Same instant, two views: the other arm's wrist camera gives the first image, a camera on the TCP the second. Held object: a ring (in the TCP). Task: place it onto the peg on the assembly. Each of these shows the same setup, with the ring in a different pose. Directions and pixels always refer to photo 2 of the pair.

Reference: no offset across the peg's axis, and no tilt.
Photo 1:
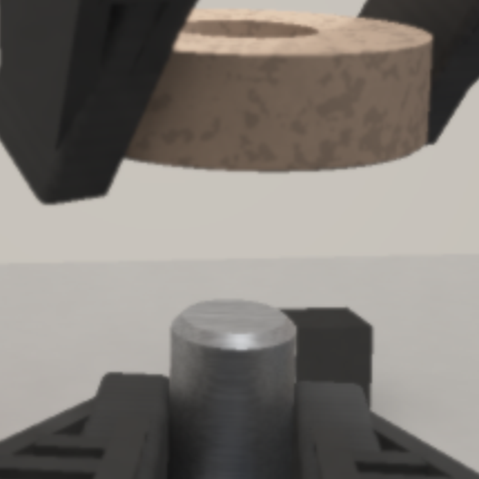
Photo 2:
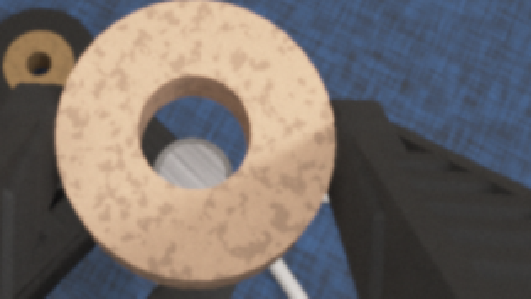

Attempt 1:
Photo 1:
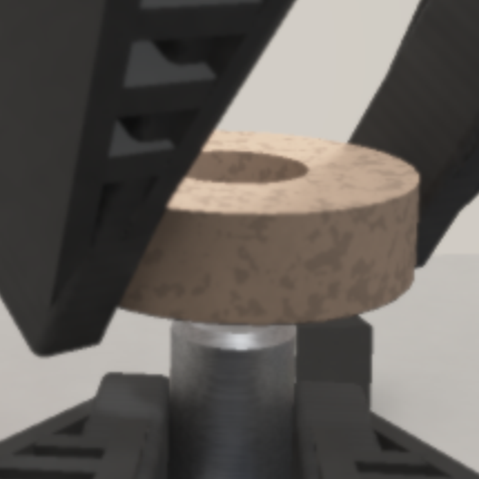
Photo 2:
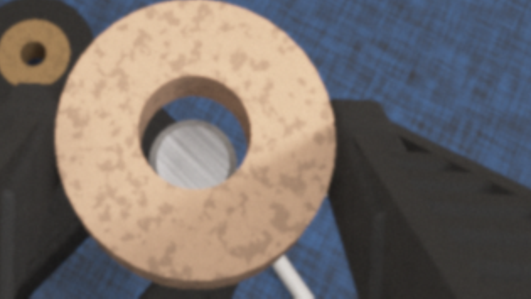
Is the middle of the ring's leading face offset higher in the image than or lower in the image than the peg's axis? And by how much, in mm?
higher, 0.7 mm
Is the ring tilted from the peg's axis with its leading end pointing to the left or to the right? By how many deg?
0.0°
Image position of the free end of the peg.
x=192, y=162

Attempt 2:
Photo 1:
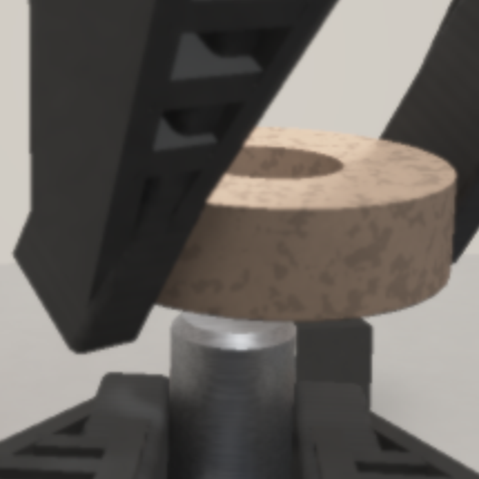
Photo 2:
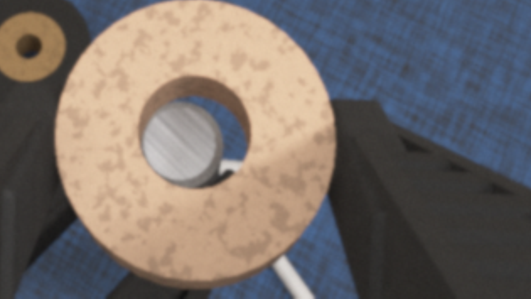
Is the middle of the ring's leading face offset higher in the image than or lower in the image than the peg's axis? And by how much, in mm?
lower, 2.2 mm
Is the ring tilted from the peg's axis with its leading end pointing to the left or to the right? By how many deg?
0.0°
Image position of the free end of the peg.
x=179, y=143
